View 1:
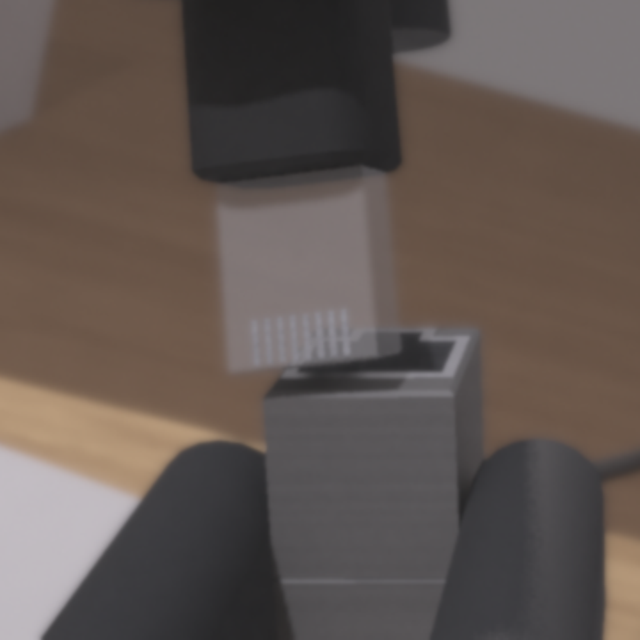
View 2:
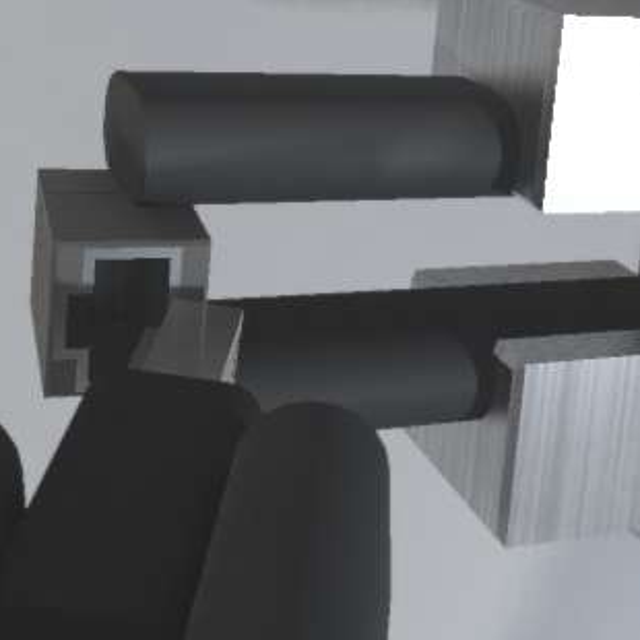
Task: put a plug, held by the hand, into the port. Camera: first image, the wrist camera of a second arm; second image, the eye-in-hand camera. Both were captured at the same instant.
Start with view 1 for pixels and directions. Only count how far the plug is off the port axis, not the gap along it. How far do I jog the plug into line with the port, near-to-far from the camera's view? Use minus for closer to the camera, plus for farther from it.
+5.6 mm
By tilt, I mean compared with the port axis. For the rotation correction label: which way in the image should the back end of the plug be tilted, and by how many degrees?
Right, 2°
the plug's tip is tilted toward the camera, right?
yes
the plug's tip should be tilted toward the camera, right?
no
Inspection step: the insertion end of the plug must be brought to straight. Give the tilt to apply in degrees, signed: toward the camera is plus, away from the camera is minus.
-20°
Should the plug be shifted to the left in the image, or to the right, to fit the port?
It should be shifted to the right.
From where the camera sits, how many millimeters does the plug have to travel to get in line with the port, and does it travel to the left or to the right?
4.8 mm, to the right
